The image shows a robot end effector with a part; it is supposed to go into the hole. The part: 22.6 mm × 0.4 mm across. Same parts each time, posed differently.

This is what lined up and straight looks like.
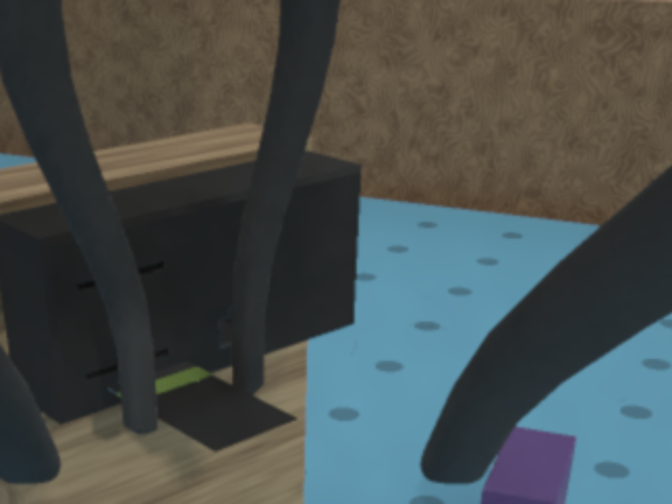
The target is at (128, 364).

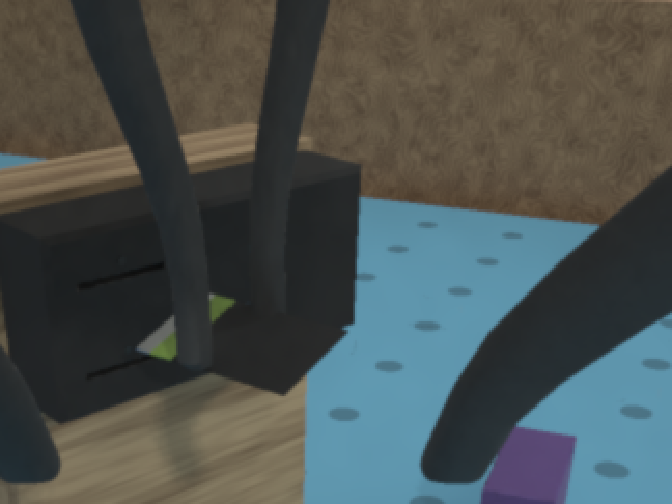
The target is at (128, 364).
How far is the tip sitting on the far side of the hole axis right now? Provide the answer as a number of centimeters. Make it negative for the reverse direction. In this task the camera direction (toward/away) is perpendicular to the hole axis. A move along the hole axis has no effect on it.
-1.00
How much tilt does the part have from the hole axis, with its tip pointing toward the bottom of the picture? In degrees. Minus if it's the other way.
7
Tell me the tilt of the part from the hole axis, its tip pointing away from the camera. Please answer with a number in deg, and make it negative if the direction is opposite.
-9
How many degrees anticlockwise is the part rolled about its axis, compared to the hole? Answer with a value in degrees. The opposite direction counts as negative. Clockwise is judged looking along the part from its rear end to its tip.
16

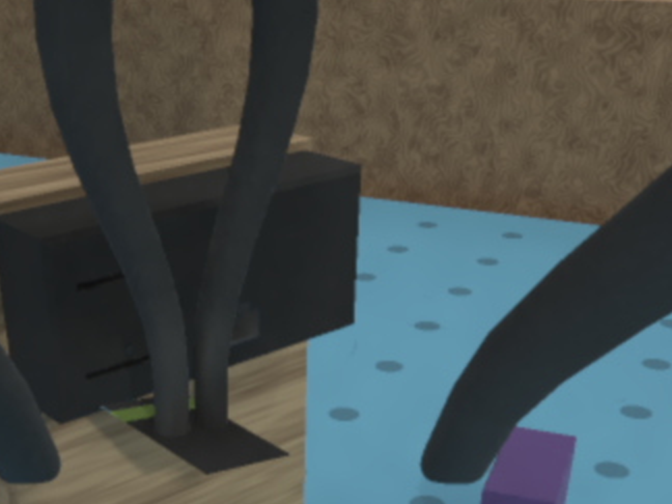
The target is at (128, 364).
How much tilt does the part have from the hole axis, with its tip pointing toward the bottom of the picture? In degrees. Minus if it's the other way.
-1
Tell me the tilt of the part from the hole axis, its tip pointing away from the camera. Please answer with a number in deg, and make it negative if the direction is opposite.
0
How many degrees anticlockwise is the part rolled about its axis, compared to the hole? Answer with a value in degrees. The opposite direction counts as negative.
-8

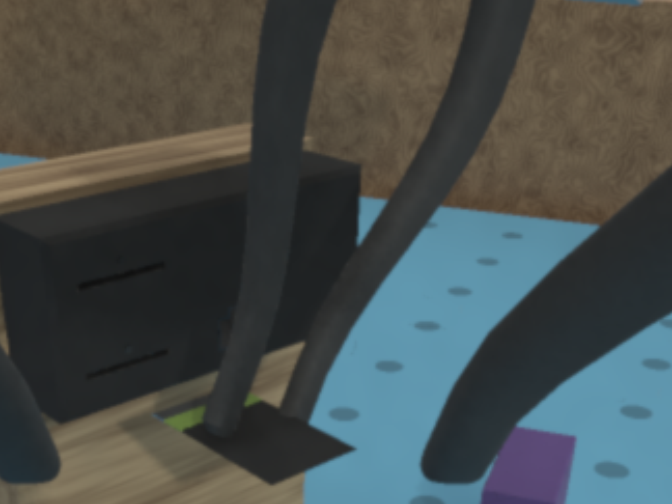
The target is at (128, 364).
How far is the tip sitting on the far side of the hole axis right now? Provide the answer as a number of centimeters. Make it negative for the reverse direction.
-0.03
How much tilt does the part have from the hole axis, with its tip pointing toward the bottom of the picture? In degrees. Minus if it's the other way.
0
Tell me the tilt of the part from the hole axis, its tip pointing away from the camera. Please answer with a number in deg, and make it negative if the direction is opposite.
0
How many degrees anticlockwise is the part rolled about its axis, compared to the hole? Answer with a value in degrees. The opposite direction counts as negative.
0

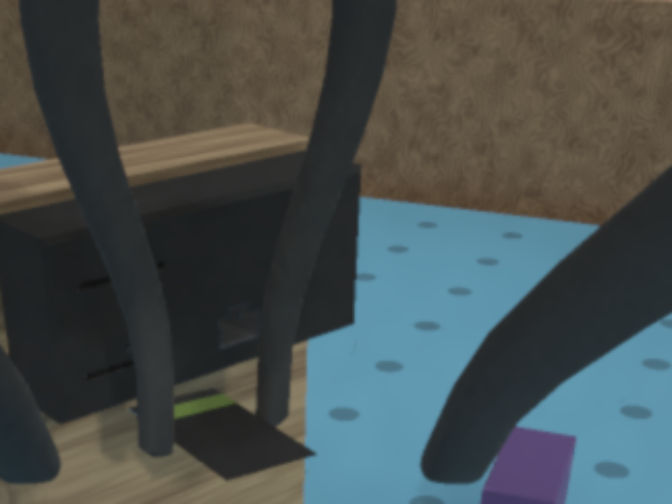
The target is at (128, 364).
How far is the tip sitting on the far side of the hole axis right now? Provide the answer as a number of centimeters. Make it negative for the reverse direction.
0.16
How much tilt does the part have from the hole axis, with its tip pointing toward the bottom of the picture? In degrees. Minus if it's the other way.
-3
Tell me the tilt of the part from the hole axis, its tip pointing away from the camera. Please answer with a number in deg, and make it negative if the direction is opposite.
4
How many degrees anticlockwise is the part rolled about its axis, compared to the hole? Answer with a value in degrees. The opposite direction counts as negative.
-3

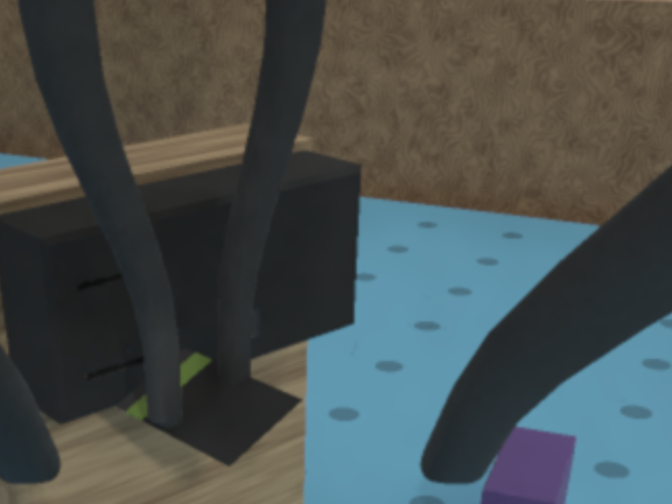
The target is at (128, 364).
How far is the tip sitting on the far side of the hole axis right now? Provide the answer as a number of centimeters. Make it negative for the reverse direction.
0.03
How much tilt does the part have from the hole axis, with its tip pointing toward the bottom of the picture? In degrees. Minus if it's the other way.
2
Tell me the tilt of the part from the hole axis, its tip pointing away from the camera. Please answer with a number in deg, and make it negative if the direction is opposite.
-2
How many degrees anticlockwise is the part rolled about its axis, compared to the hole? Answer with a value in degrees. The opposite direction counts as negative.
21

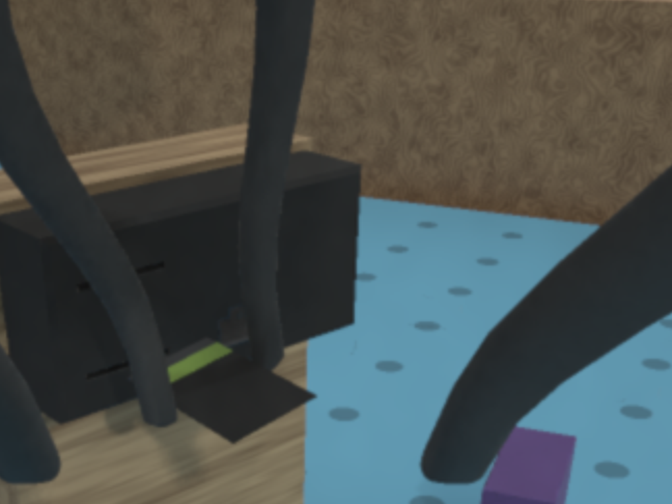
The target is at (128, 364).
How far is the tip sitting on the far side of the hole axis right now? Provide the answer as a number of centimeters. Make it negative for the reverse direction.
0.01
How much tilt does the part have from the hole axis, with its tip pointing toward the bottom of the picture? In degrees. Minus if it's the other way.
-2
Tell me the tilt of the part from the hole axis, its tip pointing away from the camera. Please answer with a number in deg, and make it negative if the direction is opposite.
1
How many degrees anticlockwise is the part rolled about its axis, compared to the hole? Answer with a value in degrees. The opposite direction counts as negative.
10

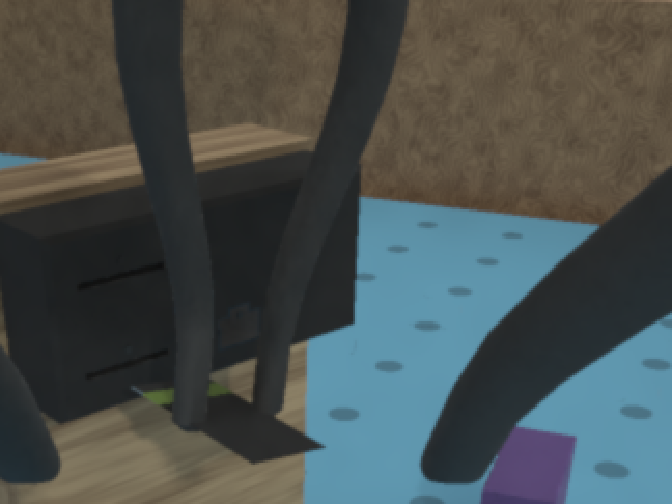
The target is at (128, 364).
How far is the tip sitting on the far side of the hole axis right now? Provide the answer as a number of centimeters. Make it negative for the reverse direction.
0.16
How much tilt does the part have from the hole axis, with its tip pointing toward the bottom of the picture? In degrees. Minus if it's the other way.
-2
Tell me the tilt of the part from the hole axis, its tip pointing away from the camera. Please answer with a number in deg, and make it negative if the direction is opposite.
-6
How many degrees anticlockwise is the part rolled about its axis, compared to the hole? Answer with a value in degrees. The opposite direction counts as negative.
-12
